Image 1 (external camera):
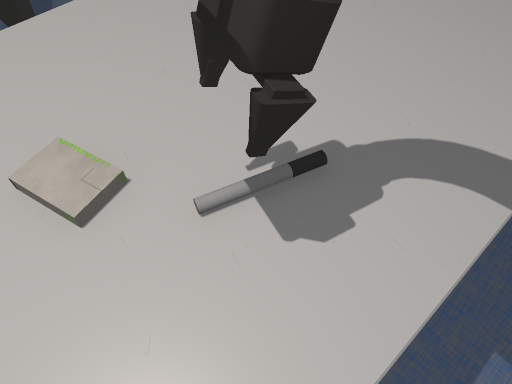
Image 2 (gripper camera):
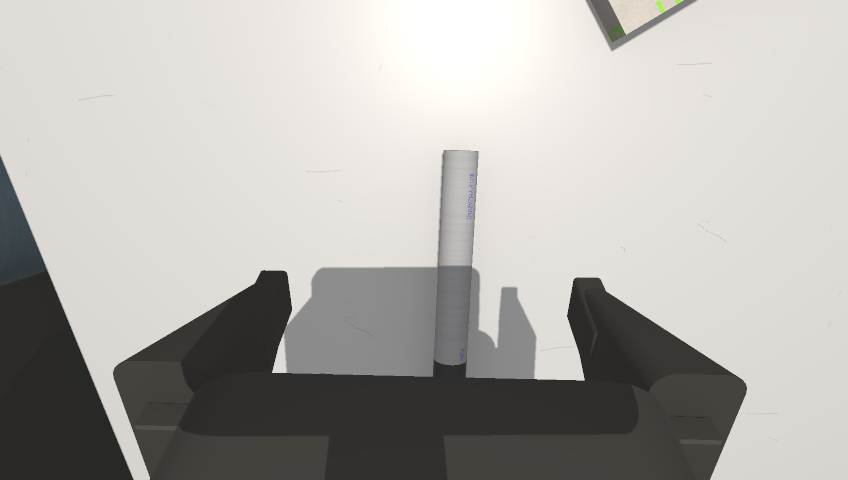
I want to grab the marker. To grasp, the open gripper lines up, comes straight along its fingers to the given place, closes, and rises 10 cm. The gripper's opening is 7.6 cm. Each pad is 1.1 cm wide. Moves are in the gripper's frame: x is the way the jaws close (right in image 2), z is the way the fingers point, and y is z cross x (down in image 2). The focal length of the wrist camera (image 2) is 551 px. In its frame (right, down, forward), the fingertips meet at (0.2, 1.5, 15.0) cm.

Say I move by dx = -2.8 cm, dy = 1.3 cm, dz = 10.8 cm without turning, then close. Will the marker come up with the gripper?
No

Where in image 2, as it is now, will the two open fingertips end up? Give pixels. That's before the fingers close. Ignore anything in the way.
(286, 174) and (453, 178)

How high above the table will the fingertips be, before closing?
1.1 cm

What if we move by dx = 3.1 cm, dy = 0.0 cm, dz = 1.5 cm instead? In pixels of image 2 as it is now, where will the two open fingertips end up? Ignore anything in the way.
(406, 264) and (665, 270)

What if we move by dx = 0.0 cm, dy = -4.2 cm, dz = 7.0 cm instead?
(323, 72) and (545, 76)

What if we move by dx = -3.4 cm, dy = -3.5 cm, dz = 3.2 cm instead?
(186, 125) and (445, 130)

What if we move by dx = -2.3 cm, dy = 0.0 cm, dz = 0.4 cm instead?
(213, 281) and (485, 287)

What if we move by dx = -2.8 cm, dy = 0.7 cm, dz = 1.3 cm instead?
(211, 282) and (464, 288)

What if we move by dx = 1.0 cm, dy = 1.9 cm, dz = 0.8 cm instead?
(336, 328) and (587, 334)

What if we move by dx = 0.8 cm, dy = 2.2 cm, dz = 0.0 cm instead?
(324, 352) and (585, 358)
